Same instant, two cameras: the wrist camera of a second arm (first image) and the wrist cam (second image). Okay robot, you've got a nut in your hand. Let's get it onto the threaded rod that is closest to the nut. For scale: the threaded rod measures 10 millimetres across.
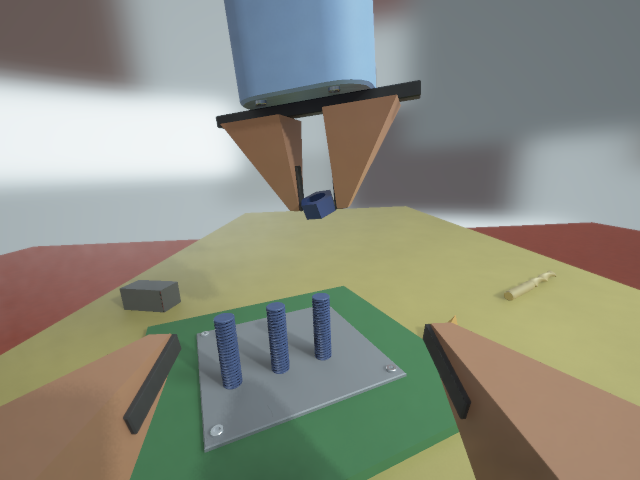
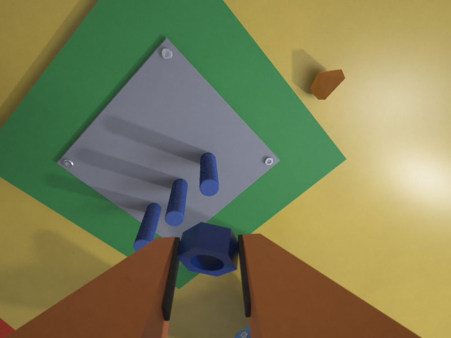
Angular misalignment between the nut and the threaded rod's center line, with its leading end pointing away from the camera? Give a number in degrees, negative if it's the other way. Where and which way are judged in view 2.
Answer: -20
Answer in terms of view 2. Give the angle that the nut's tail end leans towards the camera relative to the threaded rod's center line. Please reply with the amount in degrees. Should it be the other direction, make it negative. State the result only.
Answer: -20
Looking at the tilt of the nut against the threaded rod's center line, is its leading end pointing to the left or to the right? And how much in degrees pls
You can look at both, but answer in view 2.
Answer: Right, 11°
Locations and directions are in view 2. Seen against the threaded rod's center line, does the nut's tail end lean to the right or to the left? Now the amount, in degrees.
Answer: Left, 11°
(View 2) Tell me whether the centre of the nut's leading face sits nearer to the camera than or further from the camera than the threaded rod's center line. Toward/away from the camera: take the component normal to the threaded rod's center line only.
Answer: Nearer
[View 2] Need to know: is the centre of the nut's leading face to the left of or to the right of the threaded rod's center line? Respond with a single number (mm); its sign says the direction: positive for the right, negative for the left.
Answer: 0.0
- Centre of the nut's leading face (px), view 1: [321, 211]
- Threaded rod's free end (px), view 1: [320, 296]
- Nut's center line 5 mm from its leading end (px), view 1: [318, 203]
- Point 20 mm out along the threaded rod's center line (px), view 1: [319, 261]
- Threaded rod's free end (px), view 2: [209, 188]
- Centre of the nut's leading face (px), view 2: [211, 237]
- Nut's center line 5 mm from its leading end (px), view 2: [208, 252]
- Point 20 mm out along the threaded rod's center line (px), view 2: [210, 211]
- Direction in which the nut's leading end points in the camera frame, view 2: [0.12, -0.70, 0.71]
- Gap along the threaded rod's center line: 45.1 mm
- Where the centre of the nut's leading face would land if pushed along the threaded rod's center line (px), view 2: [208, 175]
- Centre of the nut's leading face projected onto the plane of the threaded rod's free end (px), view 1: [324, 291]
